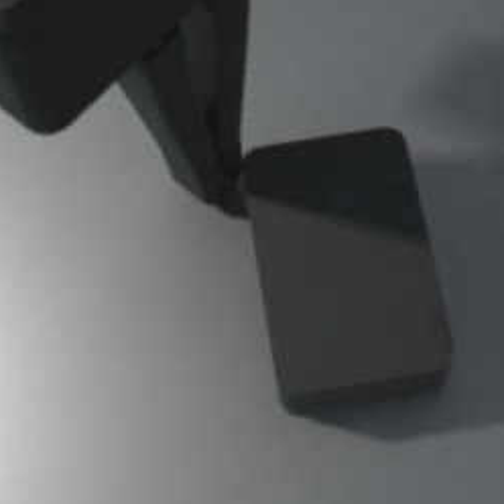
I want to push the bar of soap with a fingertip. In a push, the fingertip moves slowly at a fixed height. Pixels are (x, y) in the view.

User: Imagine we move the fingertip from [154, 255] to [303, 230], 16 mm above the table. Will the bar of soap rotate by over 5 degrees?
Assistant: Yes
